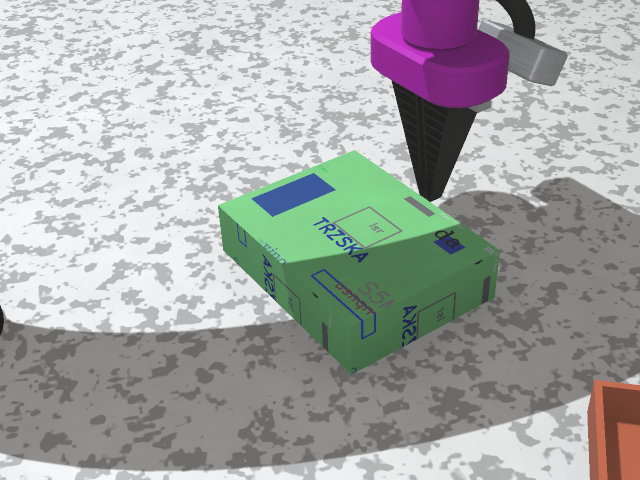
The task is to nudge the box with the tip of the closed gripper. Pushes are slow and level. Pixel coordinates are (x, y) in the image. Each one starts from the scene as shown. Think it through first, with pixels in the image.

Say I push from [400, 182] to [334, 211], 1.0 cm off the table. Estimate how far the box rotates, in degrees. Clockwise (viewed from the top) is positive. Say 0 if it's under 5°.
Center of mass: [353, 250]
Looking along the push, its line passes 5.4 cm right of the center of mass.
Pushing on the right turns it counterclockwise.
Answer: -18

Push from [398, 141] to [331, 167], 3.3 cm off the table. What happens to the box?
Center of mass: [353, 250]
Looking along the push, its line passes 7.4 cm right of the center of mass.
Pushing on the right turns it counterclockwise.
Answer: It slides, and turns counterclockwise by about 10° (seen from above).

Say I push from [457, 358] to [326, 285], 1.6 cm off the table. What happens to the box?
Center of mass: [353, 250]
Looking along the push, its line passes 3.5 cm left of the center of mass.
Pushing on the left turns it clockwise.
Answer: It slides, and turns clockwise by about 20° (seen from above).

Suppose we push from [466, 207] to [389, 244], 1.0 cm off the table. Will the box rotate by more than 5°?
Center of mass: [353, 250]
The line of the push goes through the center of mass.
That leaves almost no lever to turn it.
Answer: No

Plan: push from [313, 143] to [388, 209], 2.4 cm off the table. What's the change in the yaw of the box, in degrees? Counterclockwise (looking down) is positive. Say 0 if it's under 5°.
Center of mass: [353, 250]
Looking along the push, its line passes 4.1 cm left of the center of mass.
Pushing on the left turns it clockwise.
Answer: -20

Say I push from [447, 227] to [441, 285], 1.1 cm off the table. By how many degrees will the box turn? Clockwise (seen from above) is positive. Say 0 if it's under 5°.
Center of mass: [353, 250]
Looking along the push, its line passes 5.9 cm left of the center of mass.
Pushing on the left turns it clockwise.
Answer: 23
